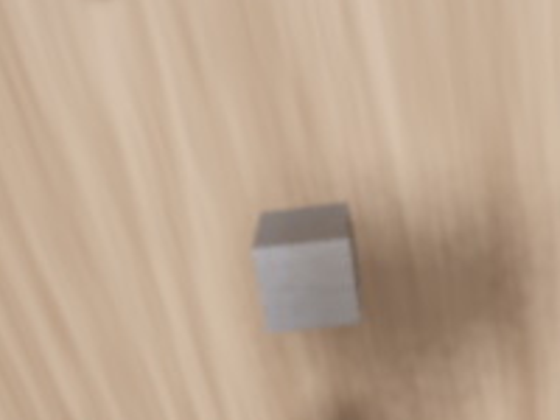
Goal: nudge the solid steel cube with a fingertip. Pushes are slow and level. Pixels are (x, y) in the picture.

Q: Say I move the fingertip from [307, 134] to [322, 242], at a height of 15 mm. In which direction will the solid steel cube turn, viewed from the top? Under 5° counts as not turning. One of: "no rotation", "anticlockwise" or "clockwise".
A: clockwise
